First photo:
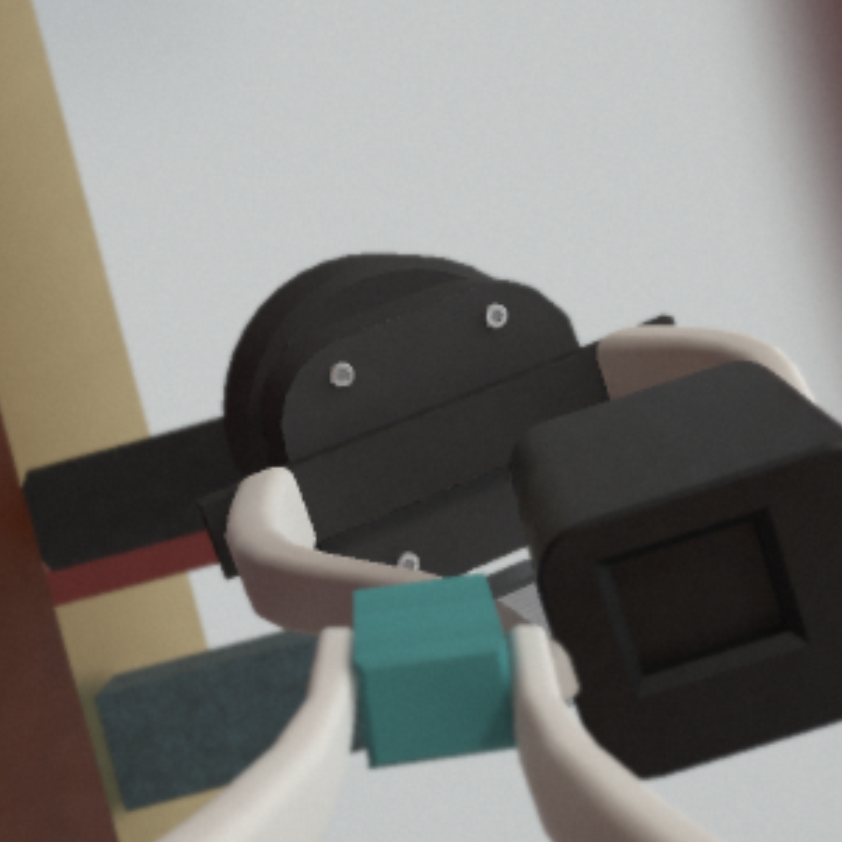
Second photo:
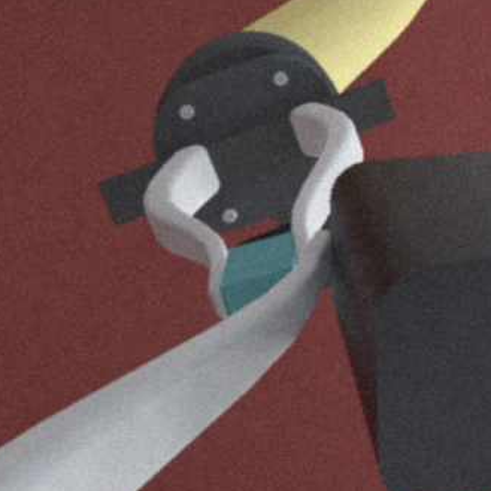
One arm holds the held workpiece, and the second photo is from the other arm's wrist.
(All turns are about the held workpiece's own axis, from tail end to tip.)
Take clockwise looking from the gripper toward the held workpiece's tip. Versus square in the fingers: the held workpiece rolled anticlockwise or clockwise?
Anticlockwise
